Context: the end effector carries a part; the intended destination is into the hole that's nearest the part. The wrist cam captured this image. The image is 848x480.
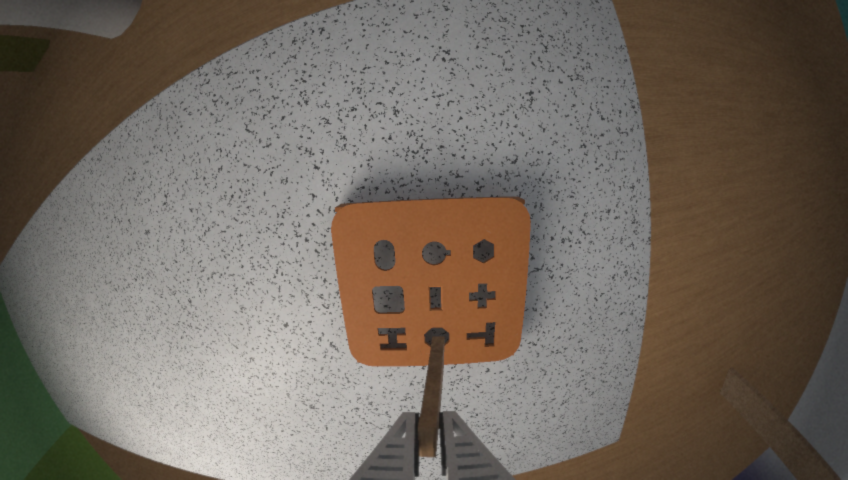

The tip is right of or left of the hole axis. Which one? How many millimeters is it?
0.8 mm left

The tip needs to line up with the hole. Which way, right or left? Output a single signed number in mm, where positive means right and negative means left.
0.8

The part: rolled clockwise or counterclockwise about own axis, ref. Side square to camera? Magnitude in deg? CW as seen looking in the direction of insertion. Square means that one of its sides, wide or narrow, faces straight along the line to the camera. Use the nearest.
5° counterclockwise

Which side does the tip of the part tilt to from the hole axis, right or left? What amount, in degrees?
5° right

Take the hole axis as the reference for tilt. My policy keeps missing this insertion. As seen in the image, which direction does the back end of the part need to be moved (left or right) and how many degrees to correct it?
Right, 5 degrees

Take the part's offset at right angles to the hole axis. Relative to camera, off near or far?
Near

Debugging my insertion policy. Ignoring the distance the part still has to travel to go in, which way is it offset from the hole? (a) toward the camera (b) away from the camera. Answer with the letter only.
a

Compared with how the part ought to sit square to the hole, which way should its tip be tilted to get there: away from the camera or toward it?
Toward it

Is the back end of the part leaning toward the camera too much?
Yes
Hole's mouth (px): (435, 298)
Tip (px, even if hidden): (438, 349)
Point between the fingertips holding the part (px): (429, 416)
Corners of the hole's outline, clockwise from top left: (429, 287), (441, 287), (441, 309), (430, 309)
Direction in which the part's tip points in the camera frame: [0.10, -0.22, 0.97]
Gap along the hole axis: 75.5 mm
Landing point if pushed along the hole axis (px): (433, 285)
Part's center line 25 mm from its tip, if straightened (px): (441, 384)
